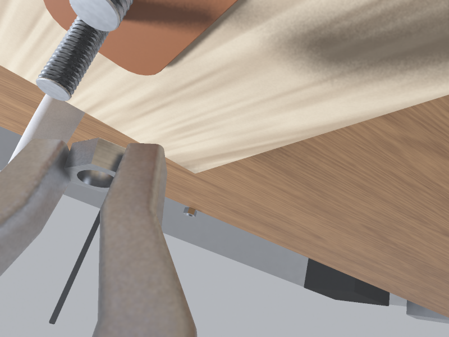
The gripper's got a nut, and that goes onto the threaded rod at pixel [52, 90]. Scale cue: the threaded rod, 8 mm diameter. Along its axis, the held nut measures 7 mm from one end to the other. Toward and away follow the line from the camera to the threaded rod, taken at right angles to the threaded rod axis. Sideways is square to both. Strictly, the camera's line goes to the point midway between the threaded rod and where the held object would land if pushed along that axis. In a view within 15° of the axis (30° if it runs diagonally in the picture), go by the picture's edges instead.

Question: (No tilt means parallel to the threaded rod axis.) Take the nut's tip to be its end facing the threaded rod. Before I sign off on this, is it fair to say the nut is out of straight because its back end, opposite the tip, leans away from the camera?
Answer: No
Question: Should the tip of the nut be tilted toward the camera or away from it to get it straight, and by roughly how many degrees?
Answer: Toward the camera, 10°
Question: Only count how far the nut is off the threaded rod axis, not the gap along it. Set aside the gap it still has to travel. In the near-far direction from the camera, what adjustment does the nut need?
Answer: Move it nearer the camera.
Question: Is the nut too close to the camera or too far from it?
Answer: Too far
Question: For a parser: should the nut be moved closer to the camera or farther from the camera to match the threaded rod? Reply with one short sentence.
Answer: It should be moved closer to the camera.
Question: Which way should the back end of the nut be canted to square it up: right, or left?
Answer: It should be canted left.
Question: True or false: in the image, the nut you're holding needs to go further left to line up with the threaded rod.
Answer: True
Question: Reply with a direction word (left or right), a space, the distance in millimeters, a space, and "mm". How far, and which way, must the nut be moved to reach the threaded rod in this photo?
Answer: left 16.0 mm
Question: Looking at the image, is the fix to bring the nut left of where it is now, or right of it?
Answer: The fix is to bring it left.
